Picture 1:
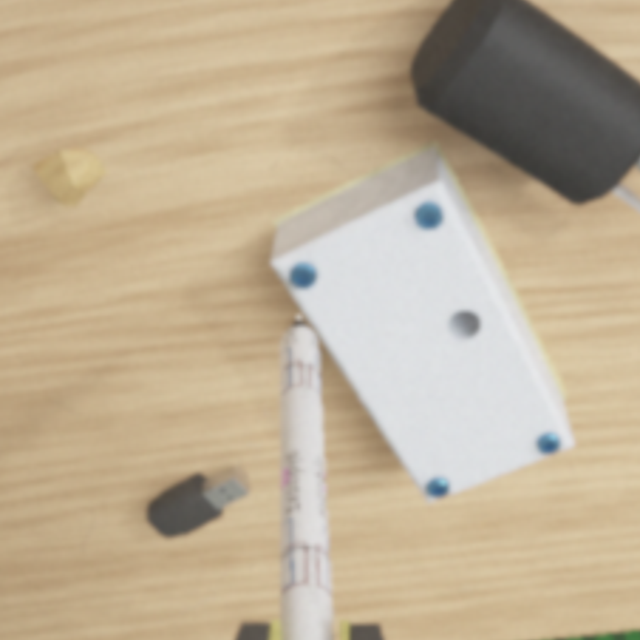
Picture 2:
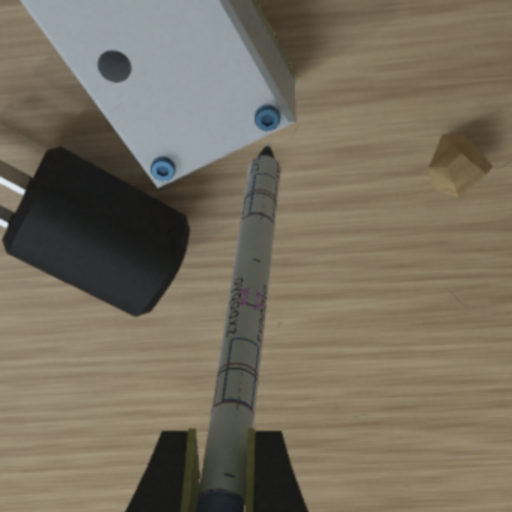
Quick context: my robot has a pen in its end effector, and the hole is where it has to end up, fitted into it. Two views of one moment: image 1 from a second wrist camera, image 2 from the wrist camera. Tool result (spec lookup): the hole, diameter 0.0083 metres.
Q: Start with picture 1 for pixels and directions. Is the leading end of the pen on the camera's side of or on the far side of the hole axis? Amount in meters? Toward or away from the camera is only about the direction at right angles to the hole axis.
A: 0.013 m to the camera's side
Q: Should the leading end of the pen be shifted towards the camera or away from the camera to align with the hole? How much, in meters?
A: 0.013 m away
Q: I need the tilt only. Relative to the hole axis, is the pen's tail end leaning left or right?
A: Right
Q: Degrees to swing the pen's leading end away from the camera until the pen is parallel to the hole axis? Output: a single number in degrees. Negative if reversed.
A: -1
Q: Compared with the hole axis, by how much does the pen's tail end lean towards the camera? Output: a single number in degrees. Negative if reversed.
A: 1
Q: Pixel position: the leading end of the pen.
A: (298, 317)
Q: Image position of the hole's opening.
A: (464, 324)
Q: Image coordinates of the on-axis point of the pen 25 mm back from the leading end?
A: (299, 379)
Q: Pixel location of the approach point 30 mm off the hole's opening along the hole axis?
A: (475, 397)
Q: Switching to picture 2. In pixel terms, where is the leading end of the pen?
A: (268, 144)
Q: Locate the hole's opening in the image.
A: (114, 66)
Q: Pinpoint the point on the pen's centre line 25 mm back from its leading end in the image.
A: (259, 206)
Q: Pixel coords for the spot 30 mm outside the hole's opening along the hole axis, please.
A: (96, 130)
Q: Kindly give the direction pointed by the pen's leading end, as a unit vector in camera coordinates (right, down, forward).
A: [0.07, -0.72, 0.69]
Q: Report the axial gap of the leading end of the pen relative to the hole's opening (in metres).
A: 0.016
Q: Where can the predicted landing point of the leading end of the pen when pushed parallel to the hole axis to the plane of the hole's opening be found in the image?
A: (268, 109)
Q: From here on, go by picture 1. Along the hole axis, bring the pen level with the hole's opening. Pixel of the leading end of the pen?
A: (302, 281)
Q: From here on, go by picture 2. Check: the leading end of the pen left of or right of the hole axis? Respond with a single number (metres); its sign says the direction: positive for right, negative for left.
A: 0.039
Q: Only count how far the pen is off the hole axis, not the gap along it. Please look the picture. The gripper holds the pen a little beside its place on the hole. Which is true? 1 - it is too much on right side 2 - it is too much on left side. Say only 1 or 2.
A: 1
